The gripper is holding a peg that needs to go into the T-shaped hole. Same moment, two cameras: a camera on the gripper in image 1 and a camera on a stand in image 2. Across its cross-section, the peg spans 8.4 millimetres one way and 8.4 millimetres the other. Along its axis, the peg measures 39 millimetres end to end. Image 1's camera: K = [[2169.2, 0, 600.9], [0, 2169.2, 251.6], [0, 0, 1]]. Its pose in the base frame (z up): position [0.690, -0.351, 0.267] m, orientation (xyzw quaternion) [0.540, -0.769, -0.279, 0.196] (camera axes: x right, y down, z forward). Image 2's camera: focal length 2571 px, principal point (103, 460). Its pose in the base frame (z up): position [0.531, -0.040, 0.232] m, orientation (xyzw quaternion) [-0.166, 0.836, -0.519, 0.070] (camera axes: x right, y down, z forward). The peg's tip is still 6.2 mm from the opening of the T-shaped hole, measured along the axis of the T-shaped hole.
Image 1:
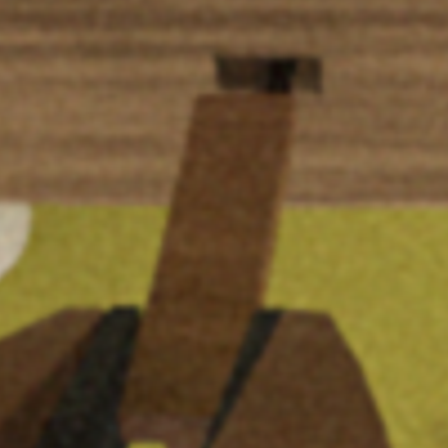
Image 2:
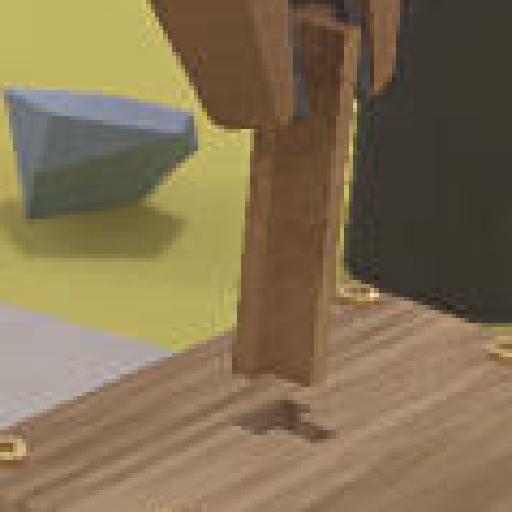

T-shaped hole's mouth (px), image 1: (271, 99)
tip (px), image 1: (250, 133)
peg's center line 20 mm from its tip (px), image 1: (219, 284)
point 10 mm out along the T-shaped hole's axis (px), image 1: (257, 167)
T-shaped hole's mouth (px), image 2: (292, 424)
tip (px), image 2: (286, 373)
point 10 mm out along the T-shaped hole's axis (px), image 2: (300, 340)
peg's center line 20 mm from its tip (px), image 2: (303, 199)
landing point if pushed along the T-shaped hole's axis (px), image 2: (281, 424)
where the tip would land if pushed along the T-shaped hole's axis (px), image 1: (259, 92)
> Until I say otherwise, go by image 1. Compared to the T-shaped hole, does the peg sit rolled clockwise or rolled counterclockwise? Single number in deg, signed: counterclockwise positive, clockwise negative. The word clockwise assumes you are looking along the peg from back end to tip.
0
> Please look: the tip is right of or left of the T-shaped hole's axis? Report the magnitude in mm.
1.2 mm left
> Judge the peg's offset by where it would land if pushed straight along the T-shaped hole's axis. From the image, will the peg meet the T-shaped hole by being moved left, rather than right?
No
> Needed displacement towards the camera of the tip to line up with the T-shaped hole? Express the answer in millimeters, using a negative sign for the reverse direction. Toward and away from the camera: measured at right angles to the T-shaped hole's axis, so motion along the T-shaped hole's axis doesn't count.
-0.5
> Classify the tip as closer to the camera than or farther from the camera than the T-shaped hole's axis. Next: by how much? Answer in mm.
0.5 mm closer
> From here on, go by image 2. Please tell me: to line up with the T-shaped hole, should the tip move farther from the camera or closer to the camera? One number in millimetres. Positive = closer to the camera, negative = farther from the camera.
-0.4
